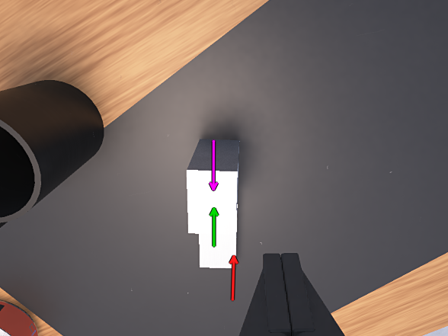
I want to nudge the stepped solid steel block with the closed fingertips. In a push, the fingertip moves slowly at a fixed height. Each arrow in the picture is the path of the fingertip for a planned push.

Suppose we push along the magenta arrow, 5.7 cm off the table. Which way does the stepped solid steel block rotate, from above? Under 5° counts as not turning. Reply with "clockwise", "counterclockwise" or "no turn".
no turn

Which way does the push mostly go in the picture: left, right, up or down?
down

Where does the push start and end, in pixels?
From (213, 140) to (213, 189)
